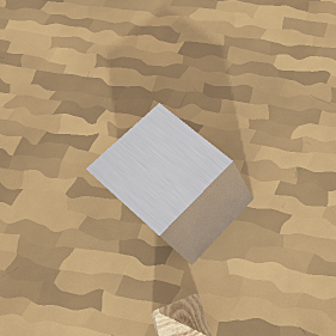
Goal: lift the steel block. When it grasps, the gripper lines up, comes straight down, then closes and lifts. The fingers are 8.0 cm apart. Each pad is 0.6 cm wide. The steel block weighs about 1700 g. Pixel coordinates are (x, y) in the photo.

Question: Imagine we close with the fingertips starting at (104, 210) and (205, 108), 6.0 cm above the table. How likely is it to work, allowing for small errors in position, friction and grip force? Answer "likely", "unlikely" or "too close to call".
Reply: too close to call
